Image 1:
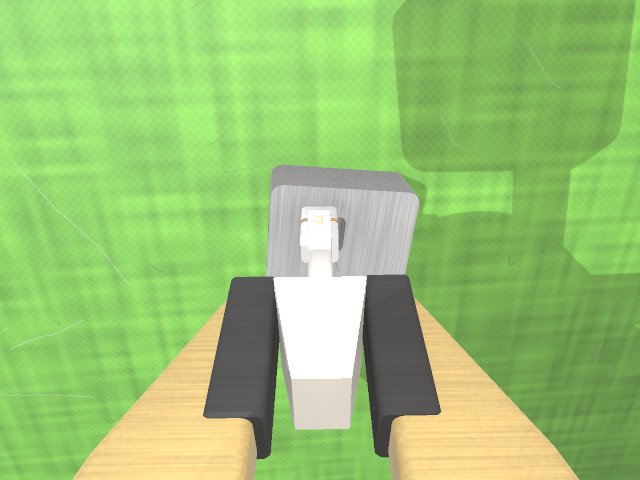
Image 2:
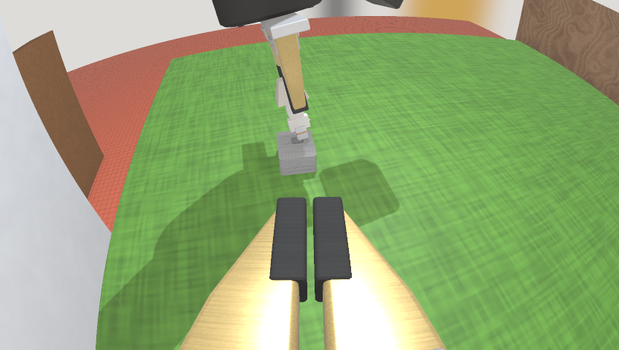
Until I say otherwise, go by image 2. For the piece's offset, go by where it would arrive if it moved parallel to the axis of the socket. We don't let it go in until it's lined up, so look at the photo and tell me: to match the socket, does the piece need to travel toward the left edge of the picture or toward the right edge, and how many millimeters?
Toward the left edge, 4.3 mm
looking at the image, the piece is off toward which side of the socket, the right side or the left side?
the right side
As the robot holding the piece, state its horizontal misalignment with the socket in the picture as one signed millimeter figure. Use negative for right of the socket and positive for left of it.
-4.3 mm
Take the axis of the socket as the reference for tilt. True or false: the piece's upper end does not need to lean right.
false
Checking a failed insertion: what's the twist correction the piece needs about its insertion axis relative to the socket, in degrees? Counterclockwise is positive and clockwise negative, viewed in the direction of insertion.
-7°
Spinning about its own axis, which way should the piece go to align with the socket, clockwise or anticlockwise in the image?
It should go clockwise.
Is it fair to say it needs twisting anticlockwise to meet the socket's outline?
No
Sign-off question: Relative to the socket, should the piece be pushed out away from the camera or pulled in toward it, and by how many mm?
In toward the camera, 2.5 mm
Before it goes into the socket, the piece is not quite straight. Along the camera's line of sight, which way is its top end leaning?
Away from the camera
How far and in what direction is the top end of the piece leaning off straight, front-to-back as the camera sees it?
3° away from the camera
